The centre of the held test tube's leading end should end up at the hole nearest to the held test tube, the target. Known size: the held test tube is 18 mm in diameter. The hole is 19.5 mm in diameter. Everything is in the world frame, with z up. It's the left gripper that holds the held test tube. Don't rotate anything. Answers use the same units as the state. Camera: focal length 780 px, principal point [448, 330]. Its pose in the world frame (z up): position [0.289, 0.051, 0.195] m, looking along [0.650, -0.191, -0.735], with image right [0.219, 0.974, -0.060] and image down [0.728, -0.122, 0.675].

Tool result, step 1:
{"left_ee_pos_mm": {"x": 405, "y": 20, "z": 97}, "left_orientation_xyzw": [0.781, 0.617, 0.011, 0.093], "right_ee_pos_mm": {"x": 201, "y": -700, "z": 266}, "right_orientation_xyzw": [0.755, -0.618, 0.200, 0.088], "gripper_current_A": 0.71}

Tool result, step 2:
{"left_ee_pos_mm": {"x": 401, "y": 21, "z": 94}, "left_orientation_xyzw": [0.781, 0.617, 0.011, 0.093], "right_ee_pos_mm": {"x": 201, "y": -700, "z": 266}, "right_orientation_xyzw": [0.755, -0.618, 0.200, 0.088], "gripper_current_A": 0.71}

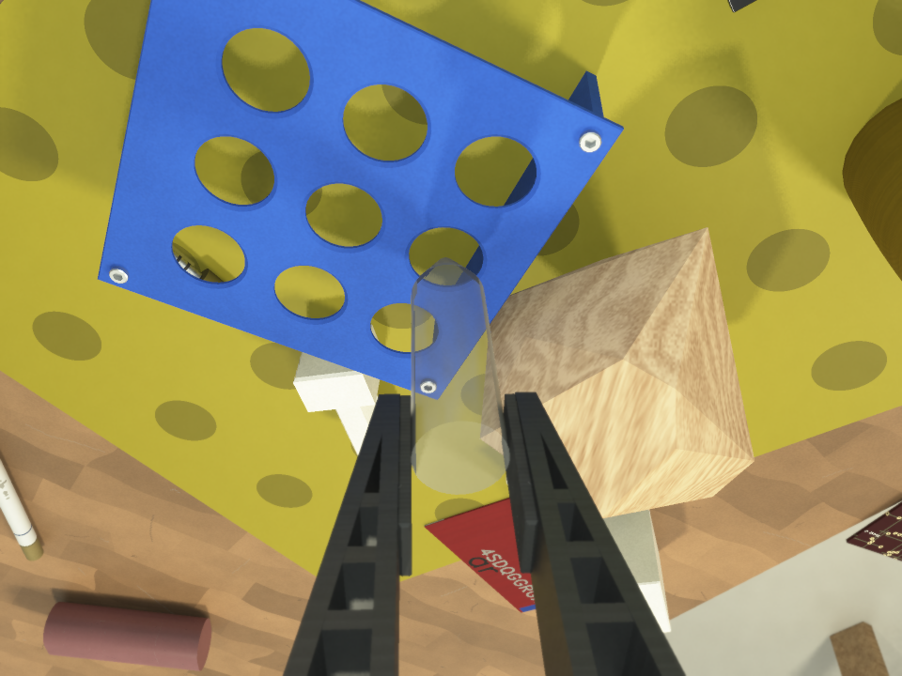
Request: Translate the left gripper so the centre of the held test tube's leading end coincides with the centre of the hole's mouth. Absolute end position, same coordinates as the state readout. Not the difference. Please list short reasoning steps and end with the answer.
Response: Now at {"x": 401, "y": 21, "z": 94}
Move by {"x": -1, "y": 0, "z": -1}
x: 401 - 1 = 400
y: 21 + 0 = 21
z: 94 - 1 = 93
So: {"x": 400, "y": 21, "z": 93}

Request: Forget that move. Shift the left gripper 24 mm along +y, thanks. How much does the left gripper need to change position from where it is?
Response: {"x": 0, "y": 24, "z": 0}

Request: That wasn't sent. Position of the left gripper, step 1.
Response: {"x": 405, "y": 20, "z": 97}

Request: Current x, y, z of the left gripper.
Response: {"x": 401, "y": 21, "z": 94}
